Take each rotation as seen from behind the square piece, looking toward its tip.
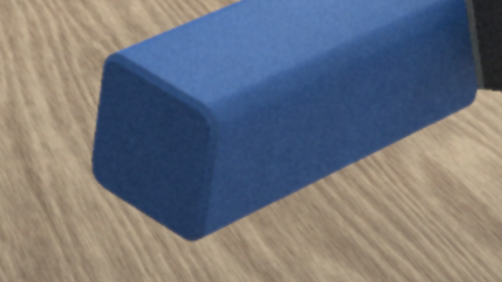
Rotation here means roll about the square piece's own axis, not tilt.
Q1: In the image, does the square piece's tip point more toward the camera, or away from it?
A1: Toward
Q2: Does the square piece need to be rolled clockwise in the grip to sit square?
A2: Yes
